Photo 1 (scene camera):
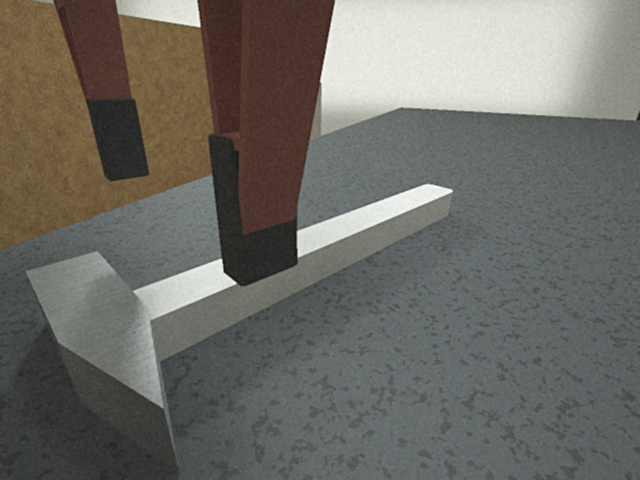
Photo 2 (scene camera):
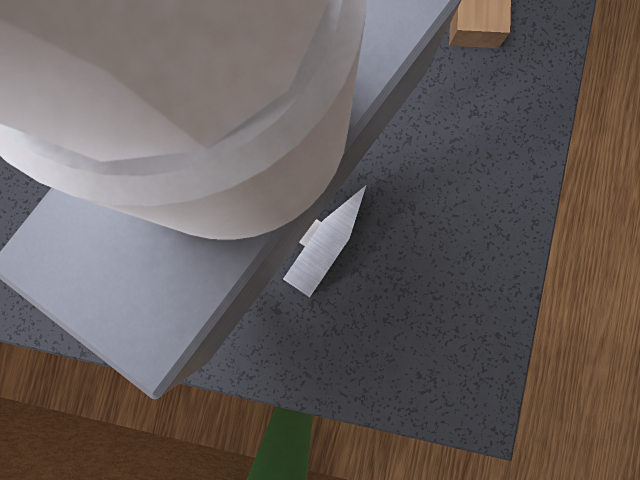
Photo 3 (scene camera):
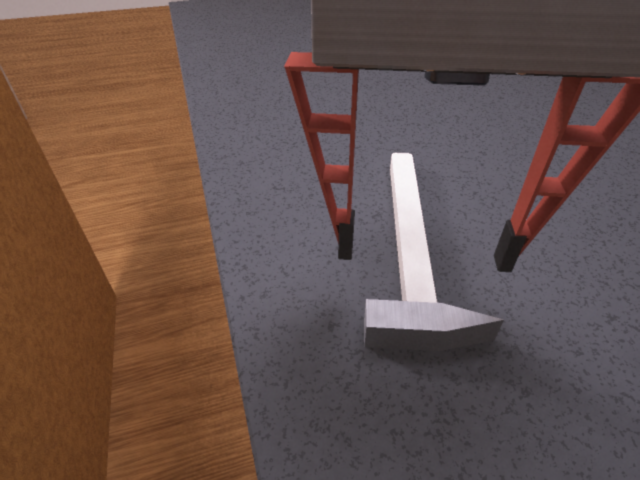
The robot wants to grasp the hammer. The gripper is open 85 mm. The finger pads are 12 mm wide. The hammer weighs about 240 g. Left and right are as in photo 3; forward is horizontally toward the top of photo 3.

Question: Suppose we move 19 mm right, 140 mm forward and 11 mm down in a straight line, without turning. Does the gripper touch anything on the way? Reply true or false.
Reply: false
